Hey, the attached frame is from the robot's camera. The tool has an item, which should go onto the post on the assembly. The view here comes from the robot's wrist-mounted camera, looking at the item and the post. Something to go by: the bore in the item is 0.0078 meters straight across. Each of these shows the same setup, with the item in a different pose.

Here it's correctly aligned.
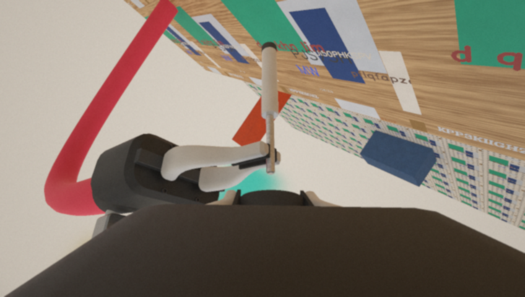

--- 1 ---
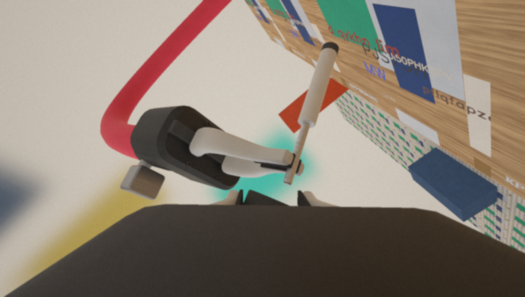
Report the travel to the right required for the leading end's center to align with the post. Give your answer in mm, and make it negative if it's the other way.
2.1
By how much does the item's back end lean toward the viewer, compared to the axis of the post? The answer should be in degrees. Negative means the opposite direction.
-7
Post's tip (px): (286, 184)
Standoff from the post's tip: 11.9 mm

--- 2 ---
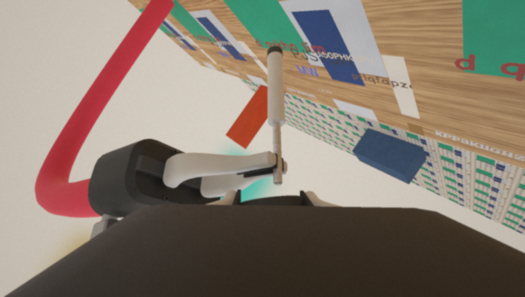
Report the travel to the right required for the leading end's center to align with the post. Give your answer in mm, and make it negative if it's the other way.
5.1
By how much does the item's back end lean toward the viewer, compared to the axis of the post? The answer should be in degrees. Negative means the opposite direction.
-7
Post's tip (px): (278, 184)
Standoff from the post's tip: 9.7 mm

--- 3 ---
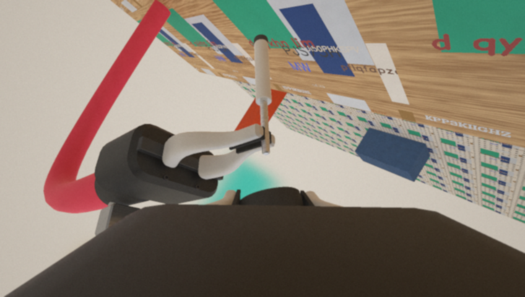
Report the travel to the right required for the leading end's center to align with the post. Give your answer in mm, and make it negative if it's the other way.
-0.4
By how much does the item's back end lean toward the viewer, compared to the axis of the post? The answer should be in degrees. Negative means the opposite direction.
1
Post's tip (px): (266, 154)
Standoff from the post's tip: 31.5 mm
